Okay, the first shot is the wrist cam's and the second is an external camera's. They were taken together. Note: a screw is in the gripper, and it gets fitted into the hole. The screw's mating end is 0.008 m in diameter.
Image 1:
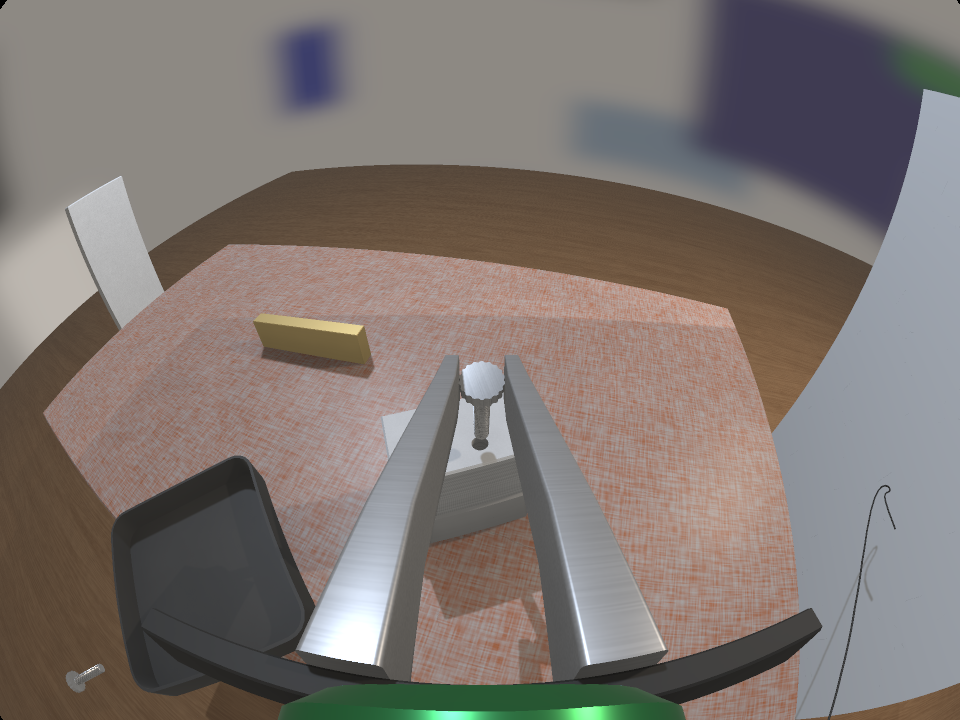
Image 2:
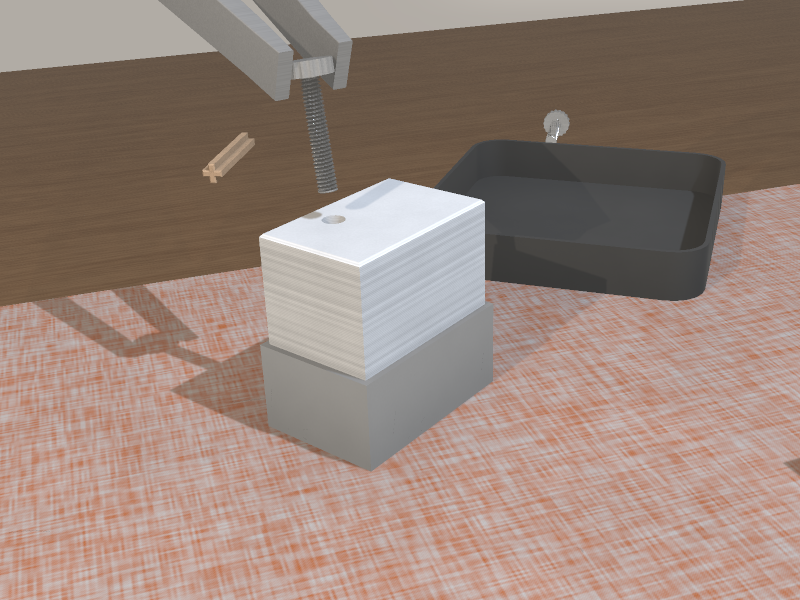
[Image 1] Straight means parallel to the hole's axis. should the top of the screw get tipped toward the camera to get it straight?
no
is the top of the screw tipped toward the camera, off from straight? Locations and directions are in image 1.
yes
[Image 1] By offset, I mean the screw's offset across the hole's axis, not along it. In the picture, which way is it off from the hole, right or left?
right
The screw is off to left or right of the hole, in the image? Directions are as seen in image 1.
Right
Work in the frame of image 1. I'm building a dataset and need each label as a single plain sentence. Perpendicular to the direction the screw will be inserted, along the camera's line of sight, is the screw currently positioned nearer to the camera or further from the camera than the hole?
It is positioned nearer to the camera.
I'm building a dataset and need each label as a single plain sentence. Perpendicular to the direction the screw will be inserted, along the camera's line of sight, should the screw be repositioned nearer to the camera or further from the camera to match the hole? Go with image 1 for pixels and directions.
It should be repositioned further from the camera.
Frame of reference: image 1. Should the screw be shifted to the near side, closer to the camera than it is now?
No
